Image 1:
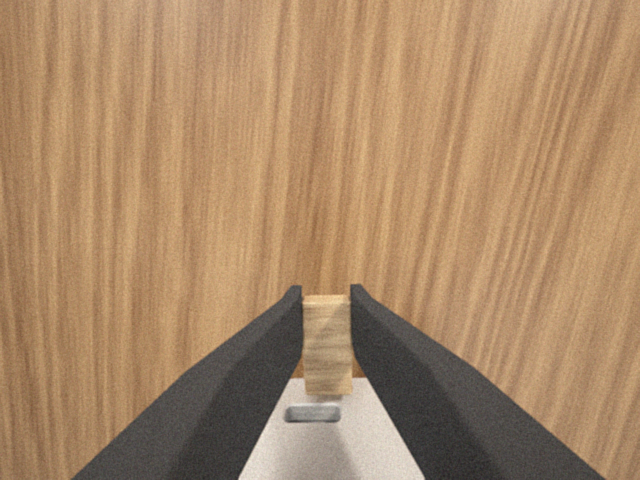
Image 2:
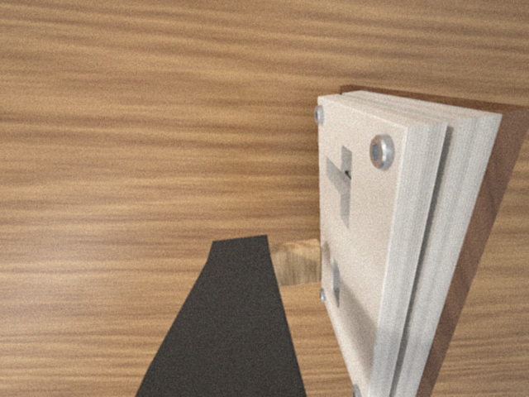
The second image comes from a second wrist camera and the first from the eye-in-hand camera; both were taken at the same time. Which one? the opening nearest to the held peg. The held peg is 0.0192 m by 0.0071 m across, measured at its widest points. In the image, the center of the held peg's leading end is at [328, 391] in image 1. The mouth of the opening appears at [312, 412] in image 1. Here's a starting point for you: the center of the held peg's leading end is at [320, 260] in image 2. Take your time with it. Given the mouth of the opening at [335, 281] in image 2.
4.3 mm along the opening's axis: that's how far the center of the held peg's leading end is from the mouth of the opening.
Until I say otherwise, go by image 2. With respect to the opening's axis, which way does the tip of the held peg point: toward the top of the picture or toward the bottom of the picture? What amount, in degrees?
Down, 1°
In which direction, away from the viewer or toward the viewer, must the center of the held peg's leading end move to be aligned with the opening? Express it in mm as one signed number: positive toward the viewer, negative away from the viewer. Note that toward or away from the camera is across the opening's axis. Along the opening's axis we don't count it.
1
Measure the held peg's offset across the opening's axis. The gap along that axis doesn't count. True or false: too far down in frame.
False
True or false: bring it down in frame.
True
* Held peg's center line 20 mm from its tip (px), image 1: [327, 346]
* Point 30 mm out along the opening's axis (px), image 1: [307, 341]
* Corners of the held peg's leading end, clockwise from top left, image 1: [308, 388], [348, 387], [349, 394], [307, 395]
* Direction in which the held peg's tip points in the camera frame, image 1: [0.03, 0.98, 0.18]
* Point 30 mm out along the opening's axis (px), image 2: [264, 291]
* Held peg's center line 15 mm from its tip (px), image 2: [285, 264]
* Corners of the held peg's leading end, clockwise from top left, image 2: [318, 241], [321, 247], [321, 279], [319, 272]
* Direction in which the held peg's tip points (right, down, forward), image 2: [0.99, -0.12, 0.01]
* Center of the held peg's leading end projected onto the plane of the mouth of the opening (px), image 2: [330, 259]
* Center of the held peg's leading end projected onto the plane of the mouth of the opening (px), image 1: [329, 400]
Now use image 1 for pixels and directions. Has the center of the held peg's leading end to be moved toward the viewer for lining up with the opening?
Yes
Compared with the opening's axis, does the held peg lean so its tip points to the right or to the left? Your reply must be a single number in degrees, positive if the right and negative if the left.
-1
